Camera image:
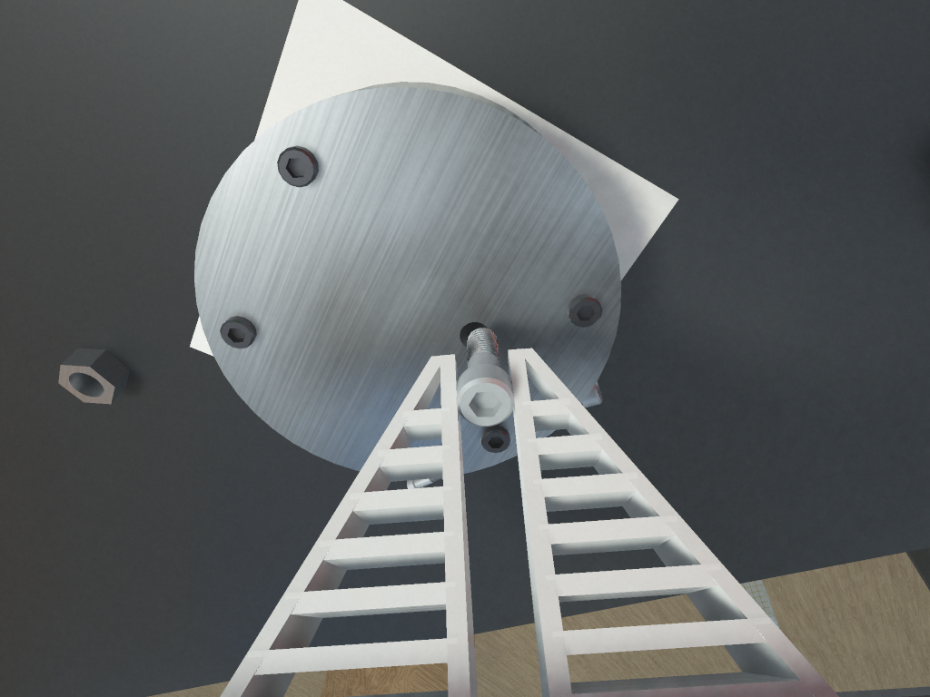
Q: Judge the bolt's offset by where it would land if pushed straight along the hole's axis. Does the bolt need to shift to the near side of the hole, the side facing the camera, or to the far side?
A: far
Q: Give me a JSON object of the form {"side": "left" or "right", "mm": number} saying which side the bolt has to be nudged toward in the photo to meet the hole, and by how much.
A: {"side": "left", "mm": 1.4}
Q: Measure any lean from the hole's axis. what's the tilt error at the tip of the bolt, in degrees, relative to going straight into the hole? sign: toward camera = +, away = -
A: -1.8°
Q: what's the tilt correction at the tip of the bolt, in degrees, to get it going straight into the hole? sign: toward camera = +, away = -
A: +1.8°
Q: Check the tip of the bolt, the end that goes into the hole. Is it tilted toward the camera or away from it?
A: Away from it
